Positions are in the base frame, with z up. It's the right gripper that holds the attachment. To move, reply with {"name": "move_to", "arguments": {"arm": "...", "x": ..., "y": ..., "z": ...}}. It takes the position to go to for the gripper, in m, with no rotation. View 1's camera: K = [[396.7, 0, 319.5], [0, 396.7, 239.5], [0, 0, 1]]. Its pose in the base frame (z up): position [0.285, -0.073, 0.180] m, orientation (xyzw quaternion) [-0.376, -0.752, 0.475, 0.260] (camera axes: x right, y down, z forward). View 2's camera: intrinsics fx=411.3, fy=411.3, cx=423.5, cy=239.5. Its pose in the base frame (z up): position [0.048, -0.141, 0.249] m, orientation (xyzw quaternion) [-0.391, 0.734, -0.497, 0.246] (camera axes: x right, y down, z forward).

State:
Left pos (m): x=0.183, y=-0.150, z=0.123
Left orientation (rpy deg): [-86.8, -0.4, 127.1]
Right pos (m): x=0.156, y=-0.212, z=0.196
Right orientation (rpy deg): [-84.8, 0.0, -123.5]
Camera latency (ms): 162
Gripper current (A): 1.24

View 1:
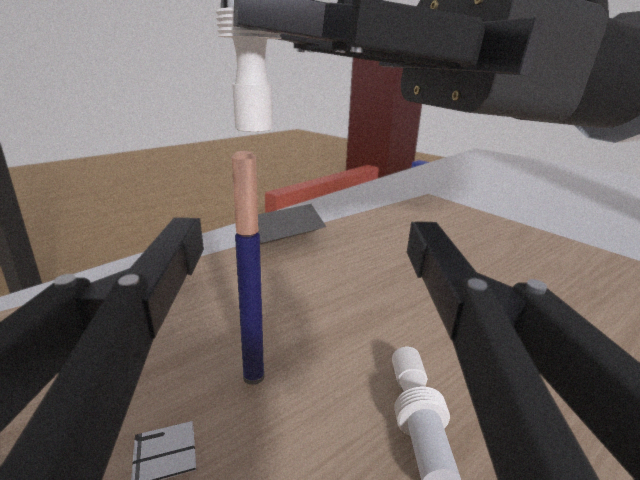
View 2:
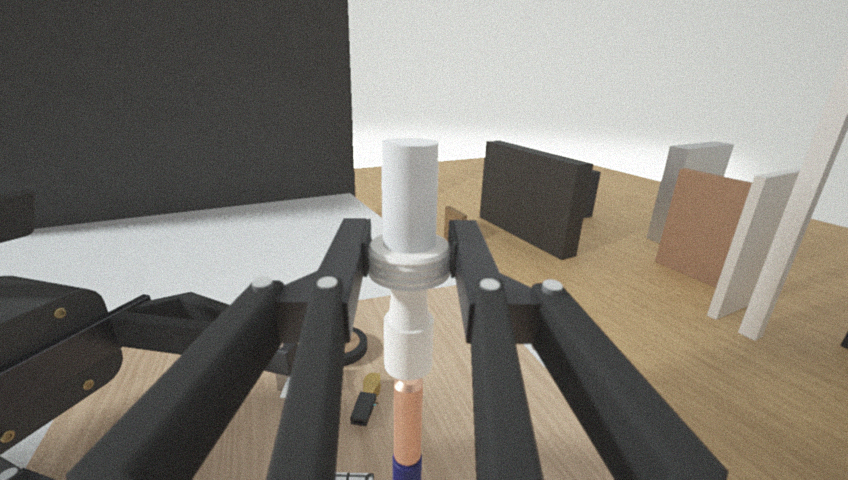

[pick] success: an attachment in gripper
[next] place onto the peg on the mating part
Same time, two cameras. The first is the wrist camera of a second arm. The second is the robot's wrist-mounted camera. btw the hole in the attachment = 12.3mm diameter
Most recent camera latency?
162 ms

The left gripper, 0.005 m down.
{"name": "move_to", "arguments": {"arm": "left", "x": 0.183, "y": -0.150, "z": 0.118}}
